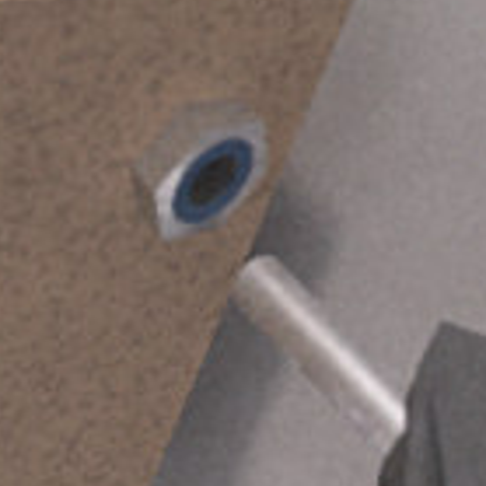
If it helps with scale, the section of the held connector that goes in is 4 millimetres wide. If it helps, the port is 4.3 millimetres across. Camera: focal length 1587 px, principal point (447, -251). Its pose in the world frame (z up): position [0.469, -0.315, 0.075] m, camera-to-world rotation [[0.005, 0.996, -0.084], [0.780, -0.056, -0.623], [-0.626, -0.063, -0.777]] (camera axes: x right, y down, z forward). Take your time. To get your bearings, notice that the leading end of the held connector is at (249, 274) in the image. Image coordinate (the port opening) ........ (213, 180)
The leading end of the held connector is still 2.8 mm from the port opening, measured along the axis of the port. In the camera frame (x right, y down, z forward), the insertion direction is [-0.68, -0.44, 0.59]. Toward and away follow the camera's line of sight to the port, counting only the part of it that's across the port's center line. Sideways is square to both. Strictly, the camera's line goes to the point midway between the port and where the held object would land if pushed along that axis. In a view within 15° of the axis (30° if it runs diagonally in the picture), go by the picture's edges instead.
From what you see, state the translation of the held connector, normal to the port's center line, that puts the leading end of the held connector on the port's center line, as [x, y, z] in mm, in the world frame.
[-5.9, 3.3, 4.3]

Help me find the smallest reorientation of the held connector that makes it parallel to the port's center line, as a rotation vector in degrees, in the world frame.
[-1, 1, -1]

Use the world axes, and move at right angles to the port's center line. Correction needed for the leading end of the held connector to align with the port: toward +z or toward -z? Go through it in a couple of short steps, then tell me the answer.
Move to the right ≈ 2.7 mm, along [-0.69, 0.38, -0.61]
Move away from the viewer ≈ -7.5 mm, along [0.54, -0.30, -0.79]
z: 2.7 × -0.61 + -7.5 × -0.79 = 4.3 mm
Answer: +z

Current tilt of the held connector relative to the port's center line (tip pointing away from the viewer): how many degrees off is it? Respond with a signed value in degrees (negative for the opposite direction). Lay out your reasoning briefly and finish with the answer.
If it were straight, the held connector would be seen about 60° from end-on
It's seen about 59° from end-on
Its back end leans 60 - 59 = 1° toward the viewer, so its tip points away from the viewer
Answer: 1

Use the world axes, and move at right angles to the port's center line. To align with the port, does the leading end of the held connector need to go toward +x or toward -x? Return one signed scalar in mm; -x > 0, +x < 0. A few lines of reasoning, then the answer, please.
Move to the right ≈ 2.7 mm, along [-0.69, 0.38, -0.61]
Move away from the viewer ≈ -7.5 mm, along [0.54, -0.30, -0.79]
x: 2.7 × -0.69 + -7.5 × 0.54 = -5.9 mm
Answer: 5.9

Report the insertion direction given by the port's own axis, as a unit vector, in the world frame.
[-0.49, -0.87, 0.00]

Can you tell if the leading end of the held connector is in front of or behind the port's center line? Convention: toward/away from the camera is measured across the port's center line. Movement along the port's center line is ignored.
Behind

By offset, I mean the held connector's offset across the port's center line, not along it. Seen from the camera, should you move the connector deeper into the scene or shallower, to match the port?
Shallower

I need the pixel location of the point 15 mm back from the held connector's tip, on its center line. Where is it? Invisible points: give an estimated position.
(388, 416)

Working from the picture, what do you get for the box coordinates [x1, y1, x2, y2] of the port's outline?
[187, 154, 238, 206]

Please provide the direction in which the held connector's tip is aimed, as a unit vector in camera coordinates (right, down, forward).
[-0.68, -0.41, 0.61]

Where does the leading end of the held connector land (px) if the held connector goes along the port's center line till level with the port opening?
(225, 249)

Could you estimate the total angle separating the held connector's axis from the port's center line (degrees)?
2°
